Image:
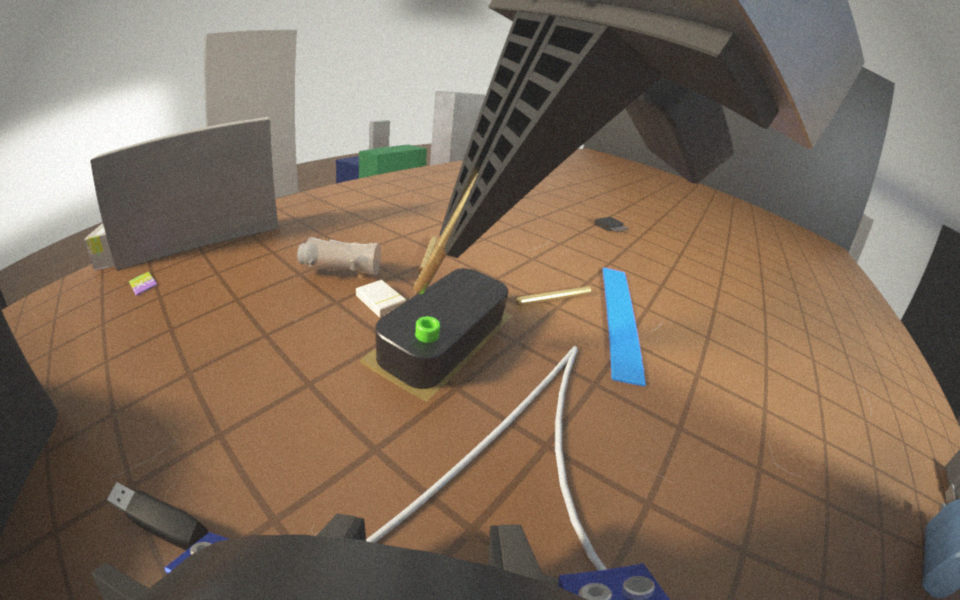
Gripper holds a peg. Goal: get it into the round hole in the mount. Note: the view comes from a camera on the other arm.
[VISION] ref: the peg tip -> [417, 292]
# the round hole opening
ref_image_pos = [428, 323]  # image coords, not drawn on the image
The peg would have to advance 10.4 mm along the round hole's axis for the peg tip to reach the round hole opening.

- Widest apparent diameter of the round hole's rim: 14 px
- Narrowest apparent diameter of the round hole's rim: 9 px
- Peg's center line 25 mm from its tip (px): [445, 242]
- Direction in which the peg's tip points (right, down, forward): [-0.49, 0.70, 0.53]
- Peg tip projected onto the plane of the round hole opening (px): [415, 313]
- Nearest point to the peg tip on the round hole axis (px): [430, 301]
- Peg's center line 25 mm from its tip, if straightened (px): [422, 234]

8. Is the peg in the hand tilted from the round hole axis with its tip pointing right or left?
Left

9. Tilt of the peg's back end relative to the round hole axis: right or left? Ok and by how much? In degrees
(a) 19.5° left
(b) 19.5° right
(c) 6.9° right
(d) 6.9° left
b

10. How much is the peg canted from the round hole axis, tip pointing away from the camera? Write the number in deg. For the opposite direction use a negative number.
3.9

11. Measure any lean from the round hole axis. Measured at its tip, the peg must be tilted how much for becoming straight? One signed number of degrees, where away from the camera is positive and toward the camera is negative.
-3.9°

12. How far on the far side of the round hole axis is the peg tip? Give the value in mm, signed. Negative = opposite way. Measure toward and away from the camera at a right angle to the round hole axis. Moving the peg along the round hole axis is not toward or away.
5.5

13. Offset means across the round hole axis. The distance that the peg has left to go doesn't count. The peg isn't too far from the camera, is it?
Yes, it is.
